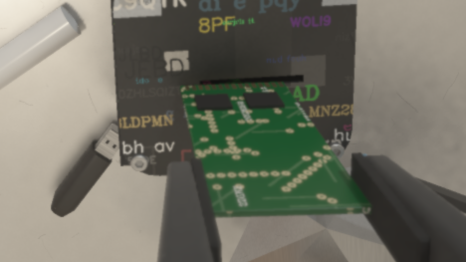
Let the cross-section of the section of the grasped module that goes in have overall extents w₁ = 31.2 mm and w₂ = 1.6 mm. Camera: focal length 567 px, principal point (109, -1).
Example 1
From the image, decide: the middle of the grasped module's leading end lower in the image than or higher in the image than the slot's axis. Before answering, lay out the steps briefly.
Tip at (231, 86), slot at (251, 81)
Gap along the axis ≈ 1.0 mm
Pushed straight in, it lands at (230, 85)
Its miss has a component of 3.5 px down in the image
Scale that way ≈ 3.07 px/mm
Offset = 3.5 / 3.07 = 1.1 mm
Answer: Lower

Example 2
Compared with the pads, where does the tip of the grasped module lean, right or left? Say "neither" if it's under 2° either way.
neither

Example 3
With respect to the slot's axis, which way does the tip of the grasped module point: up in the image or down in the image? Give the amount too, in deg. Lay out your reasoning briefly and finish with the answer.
Tip at (231, 86)
50 mm back along its center line: (270, 169)
If it were straight, that would be at (281, 169)
The difference has a component of 0.9 px down in the image
At about 4.13 px/mm, that's 0.9 / 4.13 = 0.2 mm
Its tail end leans asin(0.2 / 50) = 0° that way
Answer: 0°

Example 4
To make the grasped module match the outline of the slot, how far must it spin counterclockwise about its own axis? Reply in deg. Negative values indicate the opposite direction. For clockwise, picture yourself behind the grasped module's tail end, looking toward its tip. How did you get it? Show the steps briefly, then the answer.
Across its tip, its midline runs from (180, 88) to (282, 84)
Matched to the slot, that would run from (180, 88) to (282, 84)
So it's rolled about 0°
Answer: 0

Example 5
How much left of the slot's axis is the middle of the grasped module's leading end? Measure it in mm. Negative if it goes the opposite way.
6.4

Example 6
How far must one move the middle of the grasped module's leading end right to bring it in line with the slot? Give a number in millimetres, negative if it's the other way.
6.4

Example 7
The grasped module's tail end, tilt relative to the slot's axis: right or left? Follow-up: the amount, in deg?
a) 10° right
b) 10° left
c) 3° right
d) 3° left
d

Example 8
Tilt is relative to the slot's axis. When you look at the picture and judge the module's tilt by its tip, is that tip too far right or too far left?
The tip is too far right.
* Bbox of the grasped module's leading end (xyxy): [180, 81, 282, 90]
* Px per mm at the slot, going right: 3.2
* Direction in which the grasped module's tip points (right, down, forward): [0.04, -0.22, 0.97]
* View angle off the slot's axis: 25°
